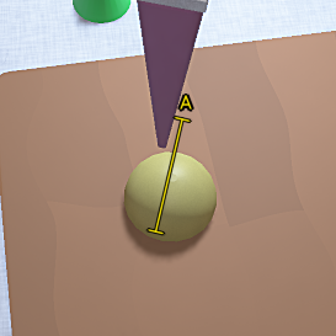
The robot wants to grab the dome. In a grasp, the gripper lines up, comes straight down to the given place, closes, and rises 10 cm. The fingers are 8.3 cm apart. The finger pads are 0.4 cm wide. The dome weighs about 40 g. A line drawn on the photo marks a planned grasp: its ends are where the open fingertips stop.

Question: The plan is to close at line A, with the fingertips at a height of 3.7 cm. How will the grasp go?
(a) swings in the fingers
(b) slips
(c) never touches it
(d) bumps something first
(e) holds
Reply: c
